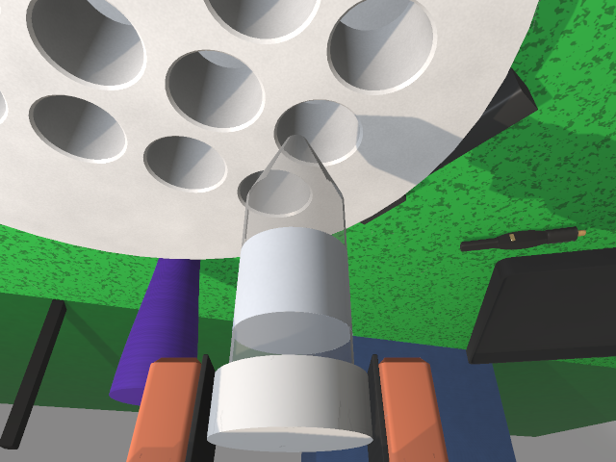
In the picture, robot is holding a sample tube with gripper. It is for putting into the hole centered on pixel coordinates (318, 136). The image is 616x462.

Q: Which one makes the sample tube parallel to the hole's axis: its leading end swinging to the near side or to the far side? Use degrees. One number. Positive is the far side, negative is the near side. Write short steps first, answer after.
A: If it were straight, the sample tube would be seen about 44° from end-on
It's seen about 44° from end-on
Its back end leans 44 - 44 = 0°
So: 0

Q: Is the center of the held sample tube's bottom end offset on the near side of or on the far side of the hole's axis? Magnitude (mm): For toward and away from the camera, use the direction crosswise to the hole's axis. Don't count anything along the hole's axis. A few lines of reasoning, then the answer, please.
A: Leading end at (296, 142), hole at (318, 136)
Gap along the axis ≈ 20.1 mm
Pushed straight in, it lands at (297, 100)
Its miss has a component of 35.3 px to the near side
Scale that way ≈ 2.23 px/mm
Offset = 35.3 / 2.23 = 15.8 mm
So: near side, 15.8 mm
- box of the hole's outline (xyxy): [276, 102, 360, 164]
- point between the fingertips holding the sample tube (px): (291, 372)
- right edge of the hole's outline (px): (359, 135)
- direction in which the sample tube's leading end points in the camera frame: [0.00, -0.83, 0.57]
